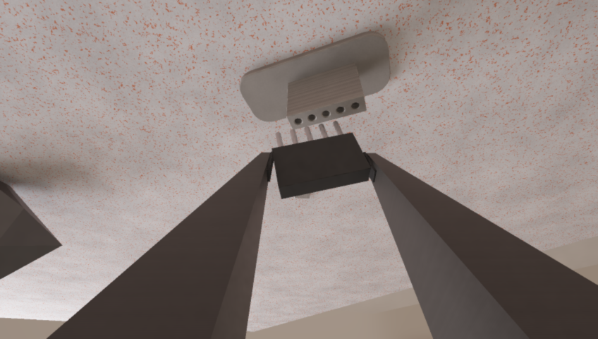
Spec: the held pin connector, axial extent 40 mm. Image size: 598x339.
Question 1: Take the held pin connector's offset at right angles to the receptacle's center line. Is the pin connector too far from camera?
Yes
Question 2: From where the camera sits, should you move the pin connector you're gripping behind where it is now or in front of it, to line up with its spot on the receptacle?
In front
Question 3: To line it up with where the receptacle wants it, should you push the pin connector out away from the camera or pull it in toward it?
Pull in
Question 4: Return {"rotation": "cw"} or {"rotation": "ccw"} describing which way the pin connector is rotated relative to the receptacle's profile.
{"rotation": "cw"}
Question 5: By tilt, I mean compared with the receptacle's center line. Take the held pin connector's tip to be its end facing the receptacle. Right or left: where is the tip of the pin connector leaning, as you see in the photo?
left
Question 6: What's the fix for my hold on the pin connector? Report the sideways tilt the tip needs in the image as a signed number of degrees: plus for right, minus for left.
11°
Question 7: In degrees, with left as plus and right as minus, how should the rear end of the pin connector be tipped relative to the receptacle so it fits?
+11°
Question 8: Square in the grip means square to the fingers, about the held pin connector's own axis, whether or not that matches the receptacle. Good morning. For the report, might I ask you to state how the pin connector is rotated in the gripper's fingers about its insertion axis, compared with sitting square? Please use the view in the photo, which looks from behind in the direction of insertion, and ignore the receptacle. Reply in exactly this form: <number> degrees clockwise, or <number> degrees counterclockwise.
6 degrees counterclockwise
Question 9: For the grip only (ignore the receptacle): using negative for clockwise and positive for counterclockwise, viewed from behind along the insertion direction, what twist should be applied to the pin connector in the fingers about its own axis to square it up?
-6°
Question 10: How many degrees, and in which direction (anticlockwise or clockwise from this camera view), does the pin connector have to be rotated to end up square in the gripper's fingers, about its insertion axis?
6°, clockwise
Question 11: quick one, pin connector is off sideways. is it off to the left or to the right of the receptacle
to the left
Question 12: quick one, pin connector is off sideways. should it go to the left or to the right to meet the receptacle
to the right
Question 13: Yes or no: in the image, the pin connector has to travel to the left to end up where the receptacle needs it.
No
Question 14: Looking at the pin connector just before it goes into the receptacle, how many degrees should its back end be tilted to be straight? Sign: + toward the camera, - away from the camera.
-3°
